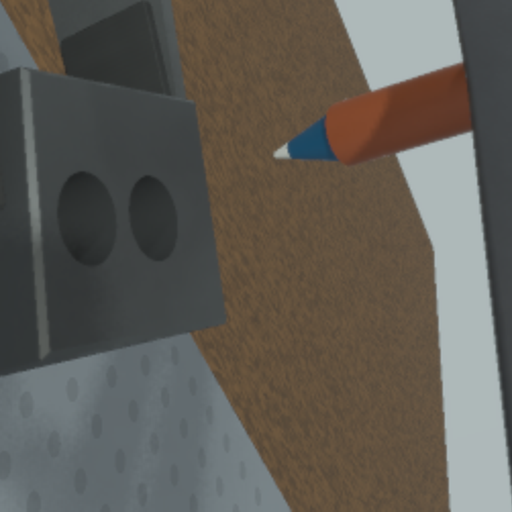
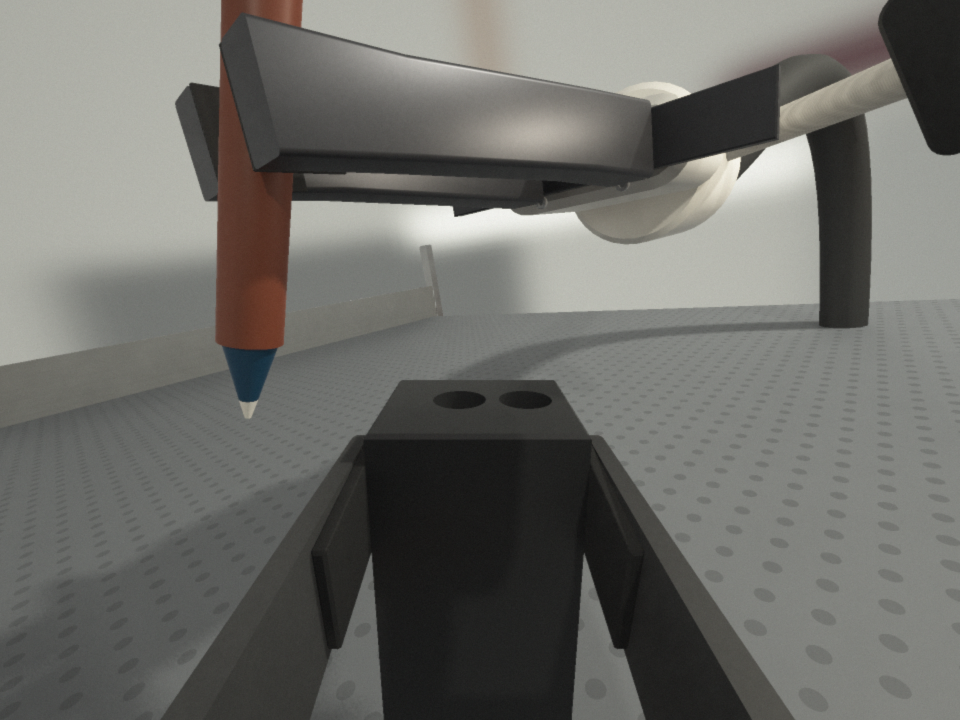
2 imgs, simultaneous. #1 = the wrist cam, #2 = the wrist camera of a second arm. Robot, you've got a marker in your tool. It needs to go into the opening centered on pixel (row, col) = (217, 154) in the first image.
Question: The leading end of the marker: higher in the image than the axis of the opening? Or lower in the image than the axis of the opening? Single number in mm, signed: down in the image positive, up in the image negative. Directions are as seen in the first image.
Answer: -4.2
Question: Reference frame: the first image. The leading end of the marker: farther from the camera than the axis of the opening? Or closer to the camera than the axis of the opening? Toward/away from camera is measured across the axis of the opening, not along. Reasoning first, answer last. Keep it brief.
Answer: The first image: leading end at [276, 155], opening at [154, 217]
The second image: leading end at [247, 417], opening at [459, 399]
Let g be the gap along the axis, d the offset away from the first image's camera, and s the offset downward in the first image
s ≈ -4.2 mm
In the first image it looks 24.1 mm out along the axis: 0.83 g + 0.55 d + 0.01 s = 24.1
In the second image it looks -42.6 mm across the axis (right is positive): -0.99 d - 0.12 s = -42.6
Solving: g = 0.2 mm, d = 43.5 mm
Answer: farther
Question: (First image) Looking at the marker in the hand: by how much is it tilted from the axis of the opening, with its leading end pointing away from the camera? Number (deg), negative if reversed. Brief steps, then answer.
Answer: If it were straight, the marker would be seen about 64° from end-on
It's seen about 55° from end-on
Its back end leans 64 - 55 = 9° closer to the camera, so its leading end points farther from the camera
Answer: +9
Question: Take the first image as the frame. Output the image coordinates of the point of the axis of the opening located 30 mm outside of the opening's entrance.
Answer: [338, 165]
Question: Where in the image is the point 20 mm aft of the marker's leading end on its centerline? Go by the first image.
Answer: [364, 128]
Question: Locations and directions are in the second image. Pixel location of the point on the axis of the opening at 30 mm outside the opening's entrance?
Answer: [458, 264]
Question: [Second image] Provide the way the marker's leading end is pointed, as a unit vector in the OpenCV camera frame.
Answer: [-0.16, 0.96, 0.22]
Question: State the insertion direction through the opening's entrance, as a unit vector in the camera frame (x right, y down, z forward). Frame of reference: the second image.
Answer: [0.00, 0.97, 0.24]
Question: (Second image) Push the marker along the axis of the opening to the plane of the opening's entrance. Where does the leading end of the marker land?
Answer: [248, 418]
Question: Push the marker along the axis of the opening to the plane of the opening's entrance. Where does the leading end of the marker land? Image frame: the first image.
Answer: [275, 155]
